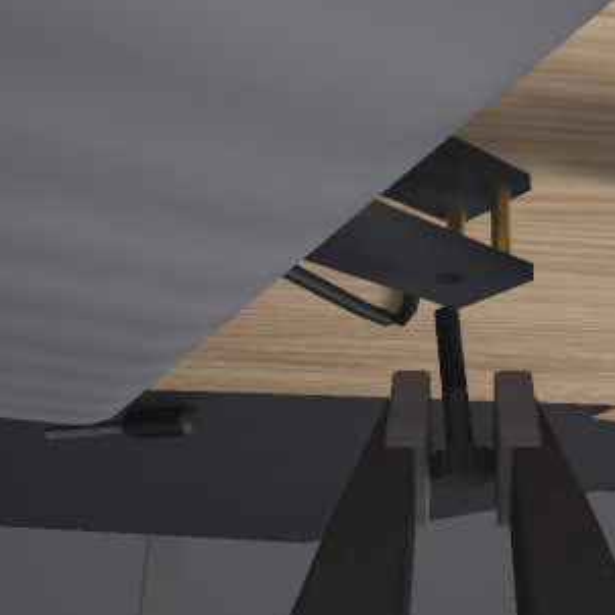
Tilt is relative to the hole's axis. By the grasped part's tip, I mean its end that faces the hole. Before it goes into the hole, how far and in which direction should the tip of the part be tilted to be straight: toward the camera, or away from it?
5° toward the camera
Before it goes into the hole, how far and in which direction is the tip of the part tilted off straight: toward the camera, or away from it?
5° away from the camera
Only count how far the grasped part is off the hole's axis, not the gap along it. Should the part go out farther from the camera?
Yes
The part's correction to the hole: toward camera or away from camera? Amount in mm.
Away from camera, 2.7 mm.
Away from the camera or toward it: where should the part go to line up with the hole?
Away from it
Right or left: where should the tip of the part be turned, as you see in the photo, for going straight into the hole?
right
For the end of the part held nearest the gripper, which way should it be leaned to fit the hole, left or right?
left
